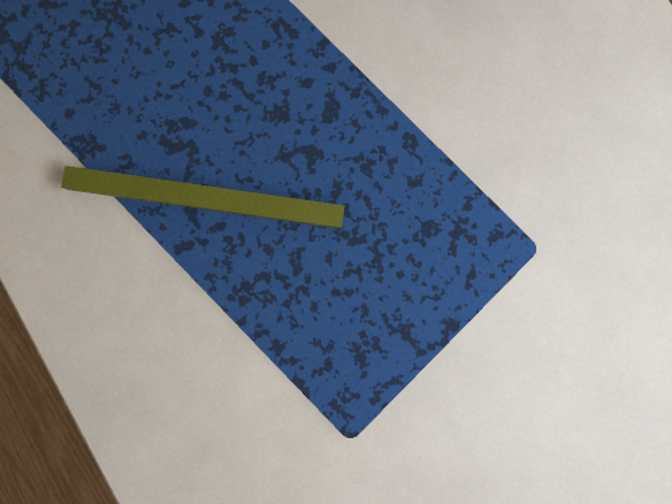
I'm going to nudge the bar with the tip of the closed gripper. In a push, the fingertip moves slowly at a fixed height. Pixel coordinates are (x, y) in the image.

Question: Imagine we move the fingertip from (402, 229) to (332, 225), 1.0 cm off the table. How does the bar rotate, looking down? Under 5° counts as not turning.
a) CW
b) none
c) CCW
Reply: b
